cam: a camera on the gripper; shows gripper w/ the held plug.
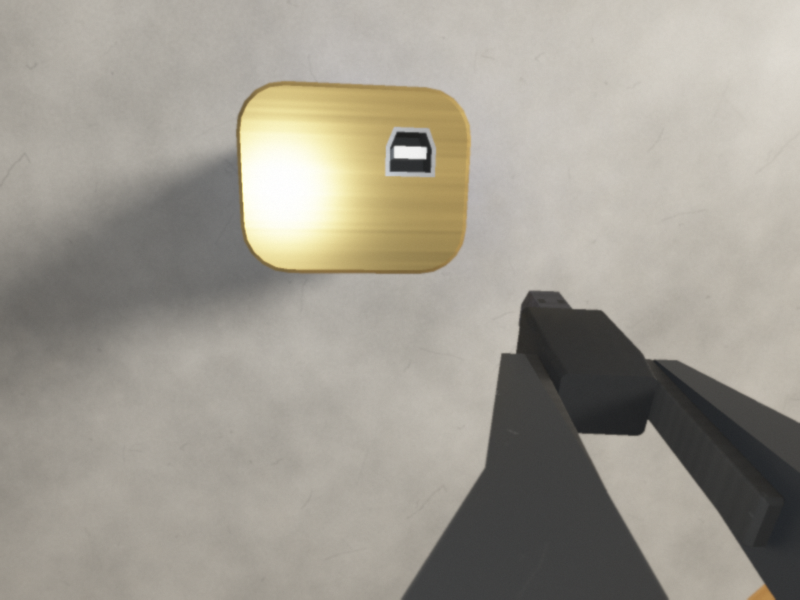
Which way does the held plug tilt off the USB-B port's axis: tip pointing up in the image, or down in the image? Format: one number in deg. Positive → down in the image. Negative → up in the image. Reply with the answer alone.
-8
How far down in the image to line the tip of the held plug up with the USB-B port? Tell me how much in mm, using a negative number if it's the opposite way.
-29.5
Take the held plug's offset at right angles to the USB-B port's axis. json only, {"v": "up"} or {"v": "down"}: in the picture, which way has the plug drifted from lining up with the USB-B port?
{"v": "down"}
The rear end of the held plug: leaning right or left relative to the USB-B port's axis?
Left
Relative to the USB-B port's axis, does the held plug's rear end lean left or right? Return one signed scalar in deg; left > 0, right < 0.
7
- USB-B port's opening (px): (410, 152)
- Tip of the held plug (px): (541, 308)
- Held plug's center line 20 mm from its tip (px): (572, 357)
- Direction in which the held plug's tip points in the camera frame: [0.03, -0.37, 0.93]
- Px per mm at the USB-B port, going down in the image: 5.2
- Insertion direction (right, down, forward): [-0.09, -0.23, 0.97]
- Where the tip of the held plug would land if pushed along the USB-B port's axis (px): (520, 294)
